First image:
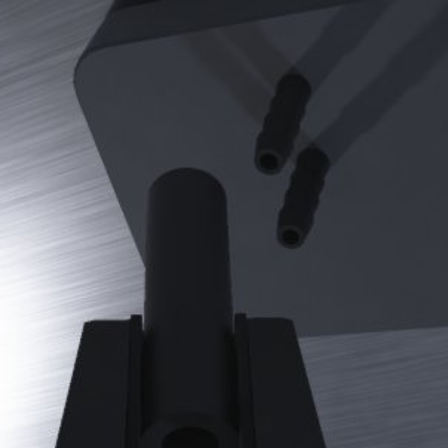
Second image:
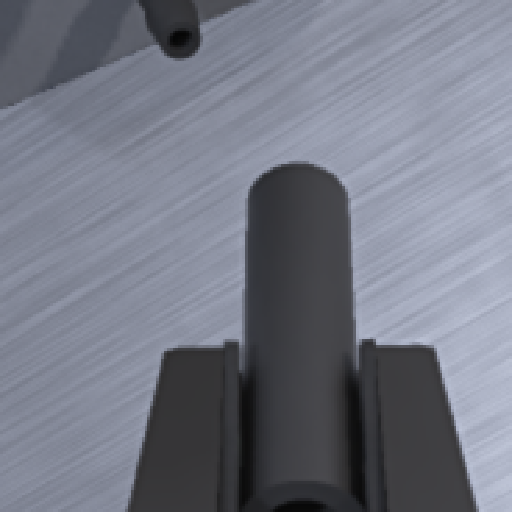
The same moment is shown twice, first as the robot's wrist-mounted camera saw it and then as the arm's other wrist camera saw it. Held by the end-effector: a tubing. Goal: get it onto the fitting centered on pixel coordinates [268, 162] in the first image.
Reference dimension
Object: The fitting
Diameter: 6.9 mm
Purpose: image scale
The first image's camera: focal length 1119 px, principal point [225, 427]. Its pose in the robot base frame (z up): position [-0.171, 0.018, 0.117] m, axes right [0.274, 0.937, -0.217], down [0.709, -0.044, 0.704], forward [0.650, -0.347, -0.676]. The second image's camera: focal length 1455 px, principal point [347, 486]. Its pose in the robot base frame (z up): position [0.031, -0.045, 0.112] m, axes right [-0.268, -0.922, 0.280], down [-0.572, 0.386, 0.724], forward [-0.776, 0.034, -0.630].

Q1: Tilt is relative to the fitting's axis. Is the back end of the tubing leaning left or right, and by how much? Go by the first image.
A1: Right, 14.1°

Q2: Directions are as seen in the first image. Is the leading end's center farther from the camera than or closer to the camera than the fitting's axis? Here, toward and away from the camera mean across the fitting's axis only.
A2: closer

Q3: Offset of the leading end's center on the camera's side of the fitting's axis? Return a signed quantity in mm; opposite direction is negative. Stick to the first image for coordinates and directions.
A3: +5
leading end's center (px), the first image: [186, 200]
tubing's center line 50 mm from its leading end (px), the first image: [190, 438]
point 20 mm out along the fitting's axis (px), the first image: [245, 228]
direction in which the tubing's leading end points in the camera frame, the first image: [-0.03, -0.74, 0.67]
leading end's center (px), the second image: [297, 204]
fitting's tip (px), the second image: [180, 41]
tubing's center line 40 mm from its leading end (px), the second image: [301, 440]
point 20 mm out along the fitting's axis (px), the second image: [215, 130]
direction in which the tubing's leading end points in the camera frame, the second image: [-0.03, -0.74, 0.67]
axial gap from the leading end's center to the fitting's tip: 26 mm
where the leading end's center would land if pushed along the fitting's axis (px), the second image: [247, 86]
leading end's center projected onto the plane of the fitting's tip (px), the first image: [222, 114]

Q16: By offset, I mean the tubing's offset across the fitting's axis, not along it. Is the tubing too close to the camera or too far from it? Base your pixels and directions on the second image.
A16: Too far

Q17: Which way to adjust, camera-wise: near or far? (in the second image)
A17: Near.
